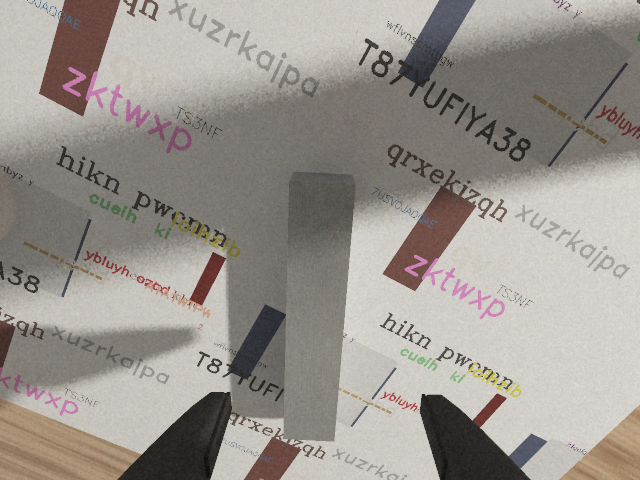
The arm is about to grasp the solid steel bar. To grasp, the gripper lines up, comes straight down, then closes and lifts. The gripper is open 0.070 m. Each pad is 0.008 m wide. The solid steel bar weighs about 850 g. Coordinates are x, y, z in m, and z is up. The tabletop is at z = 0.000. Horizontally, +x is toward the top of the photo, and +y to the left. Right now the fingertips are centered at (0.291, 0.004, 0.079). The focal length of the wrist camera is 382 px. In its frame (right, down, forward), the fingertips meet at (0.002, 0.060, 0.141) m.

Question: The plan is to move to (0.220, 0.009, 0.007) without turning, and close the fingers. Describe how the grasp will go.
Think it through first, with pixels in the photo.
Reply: Open fingertips: (259, 406) and (373, 408)
Their height above the table: 0.007 m
Way in: clear.
The fingers overlap it by 0.017 m from their tips.
Width at the pads: 0.029 m
Once gripped, the pads press on it head-on.
Weight: about 850 g
Center of mass: (315, 315), 0.067 m horizontally from the middle of where it's gripped
That's more twist than the pads can resist.
Answer: It swings in the fingers, since they grip too far from its center of mass.

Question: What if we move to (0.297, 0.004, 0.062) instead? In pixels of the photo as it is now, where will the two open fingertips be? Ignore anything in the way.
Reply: (240, 358) and (412, 360)

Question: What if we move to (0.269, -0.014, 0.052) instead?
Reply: (286, 396) and (440, 397)
